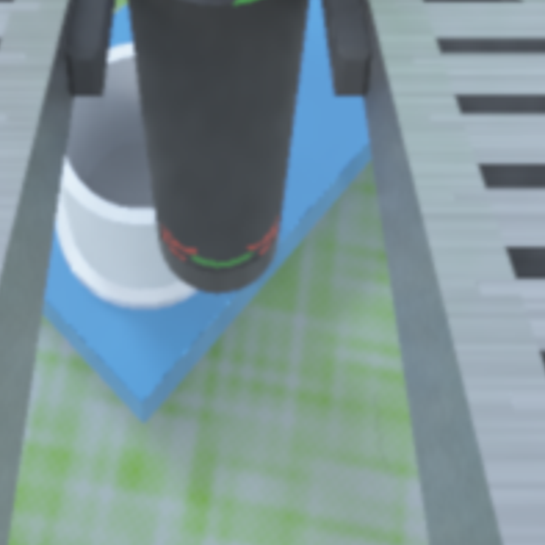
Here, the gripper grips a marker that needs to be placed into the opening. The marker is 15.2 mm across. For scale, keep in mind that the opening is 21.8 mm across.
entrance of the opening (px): (142, 128)
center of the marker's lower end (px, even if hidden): (218, 233)
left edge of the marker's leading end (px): (166, 232)
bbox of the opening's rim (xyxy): [62, 55, 222, 208]
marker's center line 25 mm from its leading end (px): (218, 152)
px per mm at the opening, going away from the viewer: 7.1
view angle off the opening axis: 20°
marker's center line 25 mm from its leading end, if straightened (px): (228, 167)
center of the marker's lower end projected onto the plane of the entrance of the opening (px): (217, 242)
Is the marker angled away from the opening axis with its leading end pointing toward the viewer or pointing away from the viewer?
toward
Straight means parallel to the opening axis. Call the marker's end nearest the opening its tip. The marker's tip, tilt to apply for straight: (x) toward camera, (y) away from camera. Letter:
y
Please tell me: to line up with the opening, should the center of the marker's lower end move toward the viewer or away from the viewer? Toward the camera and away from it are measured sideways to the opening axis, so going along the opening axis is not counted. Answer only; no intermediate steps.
away
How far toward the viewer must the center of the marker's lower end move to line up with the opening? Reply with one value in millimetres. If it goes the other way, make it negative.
-14.7
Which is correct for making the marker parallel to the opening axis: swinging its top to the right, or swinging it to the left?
right
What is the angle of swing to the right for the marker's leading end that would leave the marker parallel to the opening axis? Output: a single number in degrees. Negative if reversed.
-3
